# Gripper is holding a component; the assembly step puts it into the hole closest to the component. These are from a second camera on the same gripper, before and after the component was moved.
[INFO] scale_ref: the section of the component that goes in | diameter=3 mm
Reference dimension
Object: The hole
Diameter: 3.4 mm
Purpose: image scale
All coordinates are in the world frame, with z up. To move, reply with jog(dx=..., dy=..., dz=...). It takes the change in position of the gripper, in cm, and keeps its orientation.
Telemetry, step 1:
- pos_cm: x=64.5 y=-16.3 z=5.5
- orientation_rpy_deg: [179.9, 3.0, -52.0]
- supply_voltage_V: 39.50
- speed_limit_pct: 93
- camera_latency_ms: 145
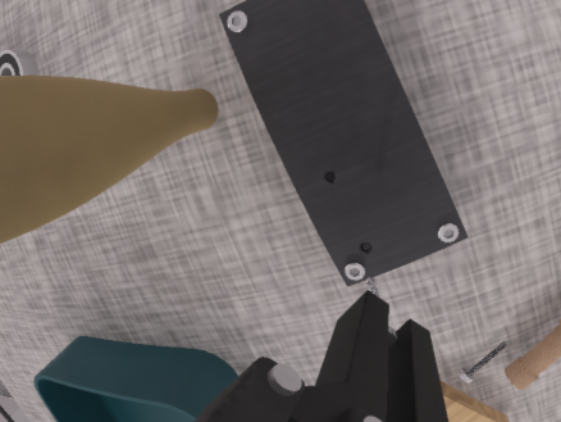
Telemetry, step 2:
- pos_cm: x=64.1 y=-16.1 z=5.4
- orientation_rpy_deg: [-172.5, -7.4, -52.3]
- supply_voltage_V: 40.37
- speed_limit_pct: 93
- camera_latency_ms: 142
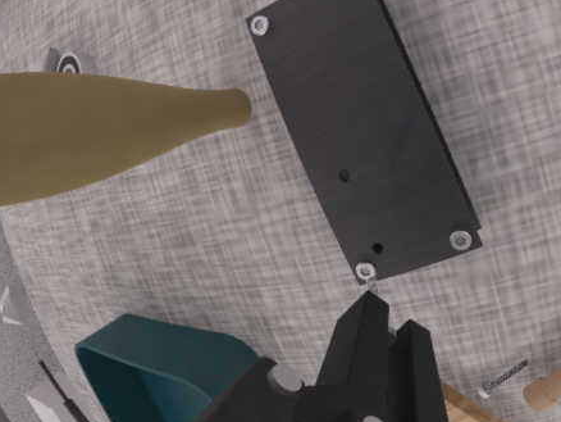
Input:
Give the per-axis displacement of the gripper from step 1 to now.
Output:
x=-0.4 y=0.2 z=-0.1
